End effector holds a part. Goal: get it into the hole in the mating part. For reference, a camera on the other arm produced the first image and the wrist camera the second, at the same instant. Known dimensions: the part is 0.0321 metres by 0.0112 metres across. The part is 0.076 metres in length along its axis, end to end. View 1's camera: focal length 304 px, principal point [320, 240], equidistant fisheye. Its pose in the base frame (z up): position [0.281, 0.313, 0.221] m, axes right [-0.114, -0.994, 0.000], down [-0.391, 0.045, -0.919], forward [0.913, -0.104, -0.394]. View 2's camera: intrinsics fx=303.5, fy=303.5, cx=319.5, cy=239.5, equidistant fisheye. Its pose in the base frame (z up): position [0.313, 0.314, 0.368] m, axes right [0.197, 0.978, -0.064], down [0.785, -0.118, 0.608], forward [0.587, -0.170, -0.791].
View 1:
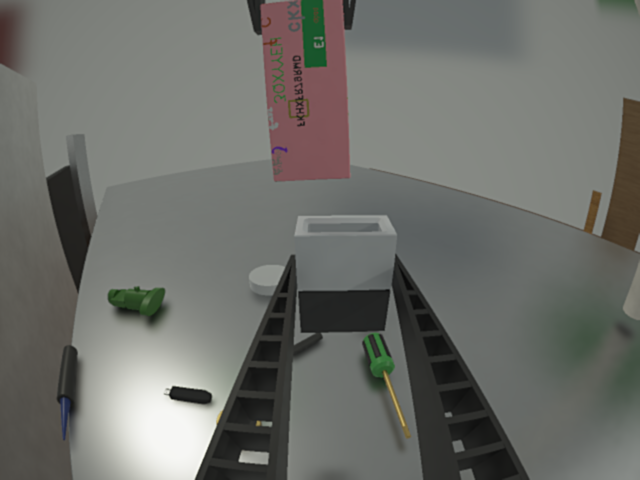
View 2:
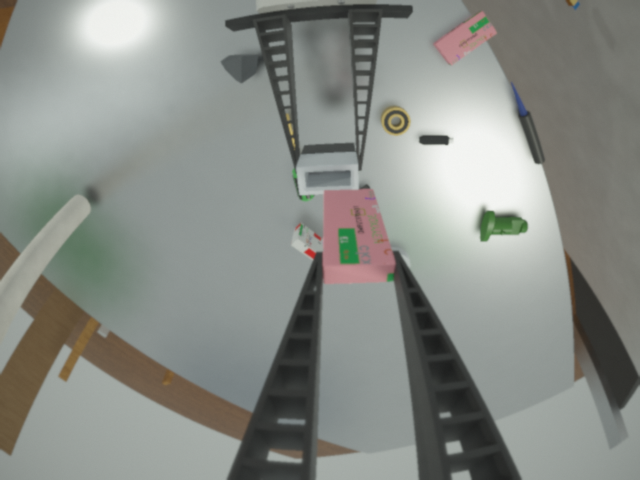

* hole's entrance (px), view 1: [344, 224]
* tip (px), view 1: [312, 177]
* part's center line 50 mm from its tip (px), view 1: [305, 60]
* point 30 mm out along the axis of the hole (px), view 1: [345, 157]
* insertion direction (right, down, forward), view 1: [0.01, 0.90, 0.44]
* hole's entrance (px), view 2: [327, 180]
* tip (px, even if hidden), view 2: [348, 196]
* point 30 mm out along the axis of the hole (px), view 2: [326, 199]
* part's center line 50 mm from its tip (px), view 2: [354, 241]
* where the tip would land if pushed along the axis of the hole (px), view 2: [347, 183]
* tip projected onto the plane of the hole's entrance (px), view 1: [313, 221]
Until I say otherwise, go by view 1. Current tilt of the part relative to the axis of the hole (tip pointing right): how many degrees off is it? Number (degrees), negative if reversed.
2
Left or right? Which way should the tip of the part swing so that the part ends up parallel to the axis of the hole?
left
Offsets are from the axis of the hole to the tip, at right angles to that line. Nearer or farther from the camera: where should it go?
nearer
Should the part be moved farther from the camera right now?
No
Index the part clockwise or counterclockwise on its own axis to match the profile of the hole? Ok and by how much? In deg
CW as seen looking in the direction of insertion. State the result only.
counterclockwise, 2°
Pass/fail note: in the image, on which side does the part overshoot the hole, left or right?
Left
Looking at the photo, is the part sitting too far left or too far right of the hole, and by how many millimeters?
Too far left, 14.0 mm
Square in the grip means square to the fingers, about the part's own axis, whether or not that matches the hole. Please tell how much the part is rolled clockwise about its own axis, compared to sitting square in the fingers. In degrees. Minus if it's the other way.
0
